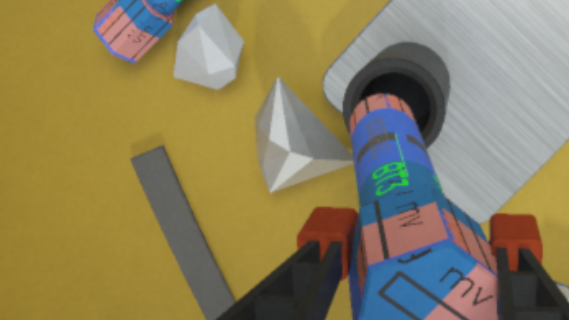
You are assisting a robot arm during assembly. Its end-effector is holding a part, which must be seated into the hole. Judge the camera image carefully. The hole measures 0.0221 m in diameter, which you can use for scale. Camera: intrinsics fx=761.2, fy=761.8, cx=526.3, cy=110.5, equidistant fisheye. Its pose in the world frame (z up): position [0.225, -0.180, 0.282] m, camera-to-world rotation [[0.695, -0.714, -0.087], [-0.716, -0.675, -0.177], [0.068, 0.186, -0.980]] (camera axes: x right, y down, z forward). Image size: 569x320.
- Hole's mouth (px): (393, 109)
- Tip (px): (382, 125)
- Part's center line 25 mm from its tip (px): (390, 159)
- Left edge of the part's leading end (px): (349, 128)
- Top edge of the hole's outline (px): (392, 73)
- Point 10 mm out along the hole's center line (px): (389, 116)
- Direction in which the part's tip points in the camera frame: [-0.25, -0.29, 0.92]
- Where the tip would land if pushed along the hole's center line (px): (393, 105)
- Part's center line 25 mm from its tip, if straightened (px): (369, 147)
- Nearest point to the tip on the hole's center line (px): (382, 130)
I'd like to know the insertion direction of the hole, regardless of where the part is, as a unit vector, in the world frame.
[0.00, 0.00, -1.00]
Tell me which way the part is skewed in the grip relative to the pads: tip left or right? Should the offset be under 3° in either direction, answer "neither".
Left
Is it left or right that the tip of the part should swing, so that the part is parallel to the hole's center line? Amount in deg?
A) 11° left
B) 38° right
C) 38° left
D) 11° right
D
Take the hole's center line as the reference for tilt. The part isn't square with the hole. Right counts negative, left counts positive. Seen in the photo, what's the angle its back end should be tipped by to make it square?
11°
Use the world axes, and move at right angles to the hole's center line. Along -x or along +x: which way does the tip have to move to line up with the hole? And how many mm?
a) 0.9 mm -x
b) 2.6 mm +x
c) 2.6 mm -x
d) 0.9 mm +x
a
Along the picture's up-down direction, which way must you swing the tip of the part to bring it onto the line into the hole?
Downward
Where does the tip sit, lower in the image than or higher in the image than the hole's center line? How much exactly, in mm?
1.2 mm higher
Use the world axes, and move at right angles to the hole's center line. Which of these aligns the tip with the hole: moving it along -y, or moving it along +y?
-y
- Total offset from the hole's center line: 1.2 mm
